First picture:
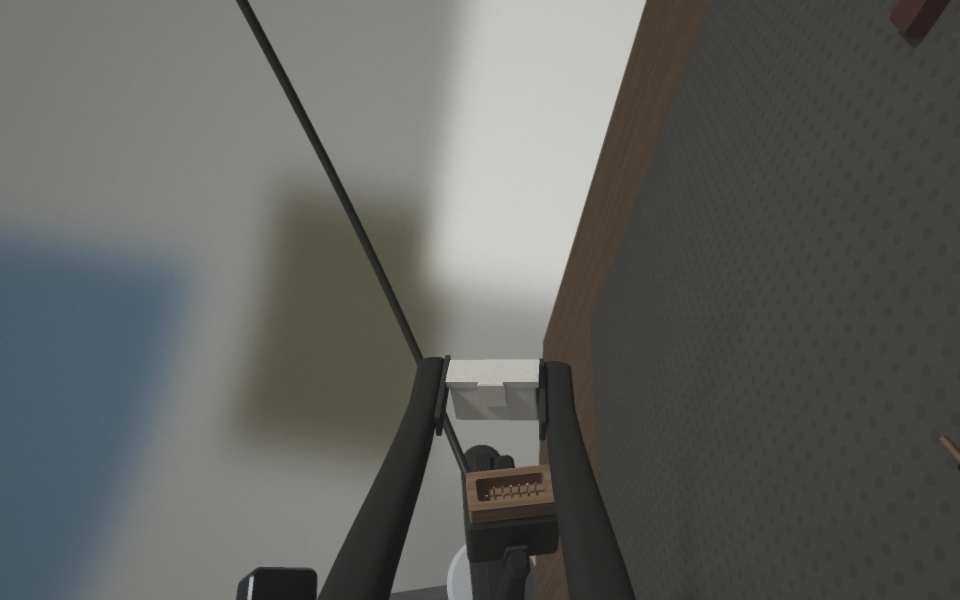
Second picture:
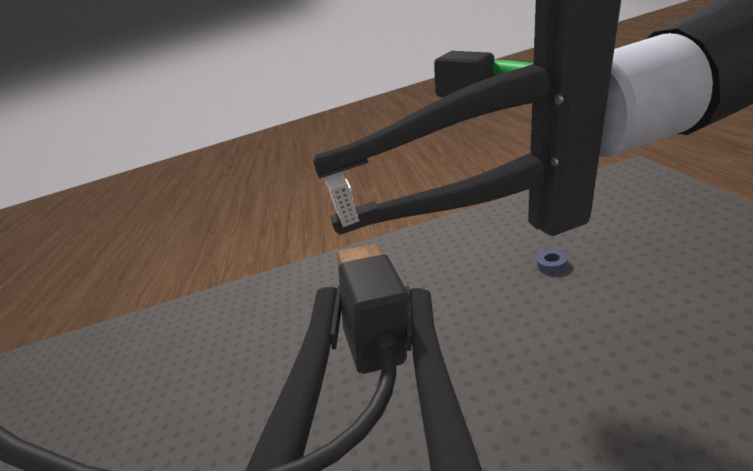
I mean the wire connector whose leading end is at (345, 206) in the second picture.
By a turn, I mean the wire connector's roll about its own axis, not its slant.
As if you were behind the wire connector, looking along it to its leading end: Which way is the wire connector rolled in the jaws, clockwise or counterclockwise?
clockwise

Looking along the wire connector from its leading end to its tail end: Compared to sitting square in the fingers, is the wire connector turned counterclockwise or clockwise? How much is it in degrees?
3 degrees counterclockwise

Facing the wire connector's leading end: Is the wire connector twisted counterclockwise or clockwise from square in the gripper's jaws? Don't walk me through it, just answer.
counterclockwise

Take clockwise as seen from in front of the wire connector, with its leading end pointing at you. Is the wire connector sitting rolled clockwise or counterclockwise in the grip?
counterclockwise
